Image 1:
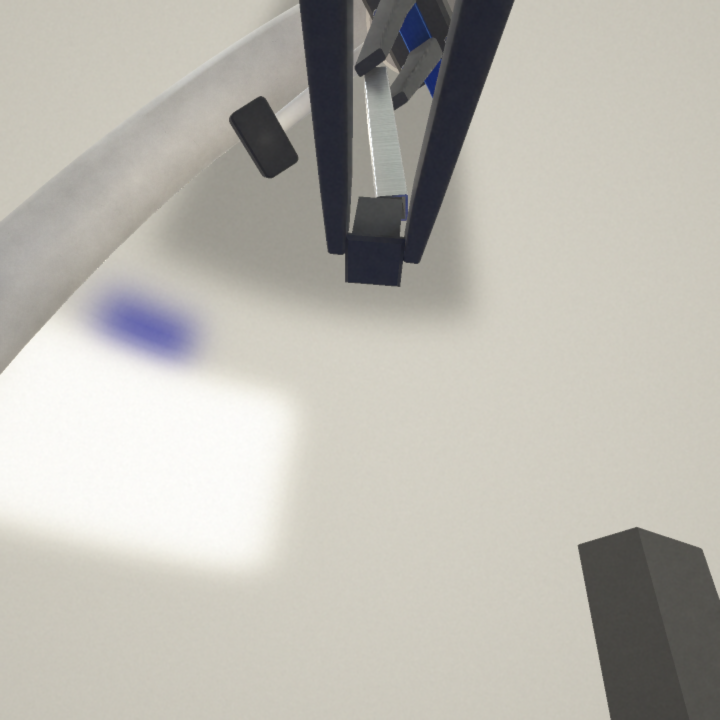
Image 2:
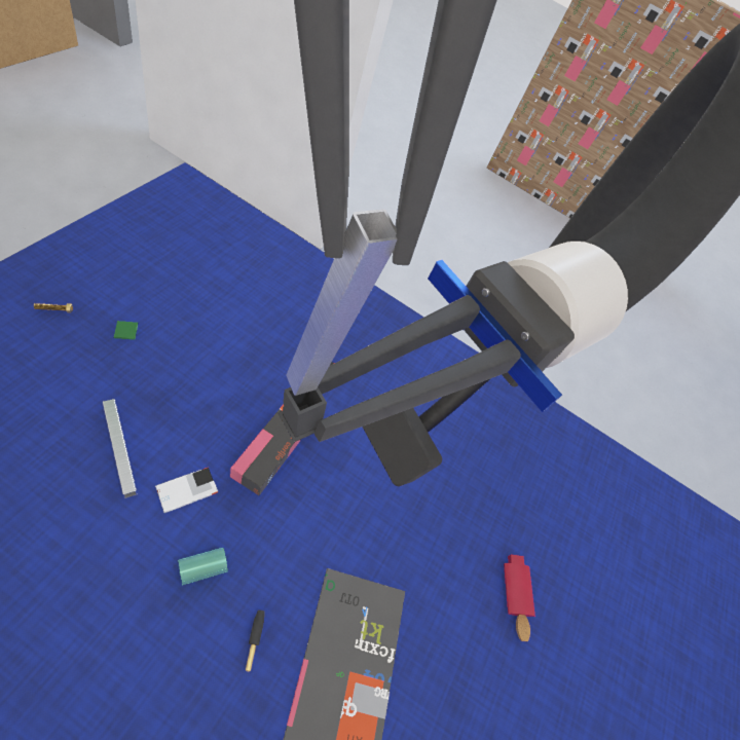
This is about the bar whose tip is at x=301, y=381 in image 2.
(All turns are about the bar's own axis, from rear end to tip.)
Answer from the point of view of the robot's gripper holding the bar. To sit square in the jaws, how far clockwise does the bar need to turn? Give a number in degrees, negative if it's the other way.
30
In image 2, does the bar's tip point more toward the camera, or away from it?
away
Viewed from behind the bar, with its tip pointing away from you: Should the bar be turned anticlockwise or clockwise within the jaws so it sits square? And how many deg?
clockwise, 30°
